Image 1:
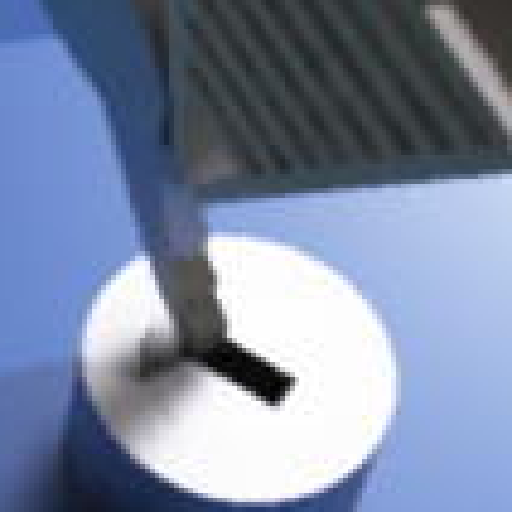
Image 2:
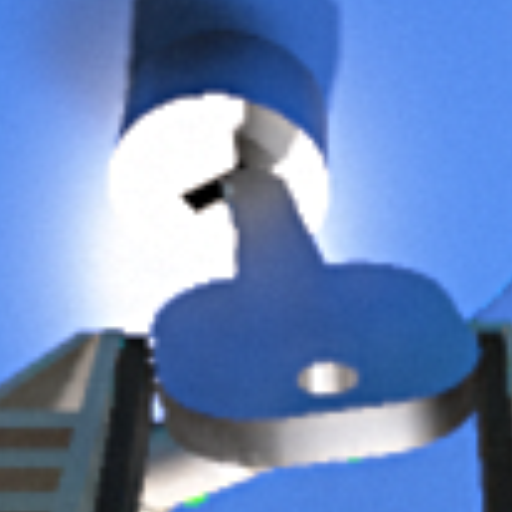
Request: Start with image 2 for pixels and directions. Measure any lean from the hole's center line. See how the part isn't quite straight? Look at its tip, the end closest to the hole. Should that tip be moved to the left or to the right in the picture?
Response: Right
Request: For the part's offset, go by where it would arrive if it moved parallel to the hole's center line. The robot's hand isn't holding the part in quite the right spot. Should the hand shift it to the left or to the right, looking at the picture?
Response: It should shift it to the left.
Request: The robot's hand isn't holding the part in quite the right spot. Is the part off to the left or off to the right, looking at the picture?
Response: It's off to the right.
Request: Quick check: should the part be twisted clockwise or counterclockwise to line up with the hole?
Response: counterclockwise
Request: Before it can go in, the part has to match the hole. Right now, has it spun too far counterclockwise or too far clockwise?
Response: clockwise
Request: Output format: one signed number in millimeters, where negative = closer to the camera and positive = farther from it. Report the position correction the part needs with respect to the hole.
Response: 2
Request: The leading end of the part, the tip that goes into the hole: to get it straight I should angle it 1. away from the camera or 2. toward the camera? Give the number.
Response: 2
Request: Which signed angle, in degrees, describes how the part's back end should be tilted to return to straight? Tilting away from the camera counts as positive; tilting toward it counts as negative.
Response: +16°
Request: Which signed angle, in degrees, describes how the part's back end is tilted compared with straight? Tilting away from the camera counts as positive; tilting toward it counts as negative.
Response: -16°
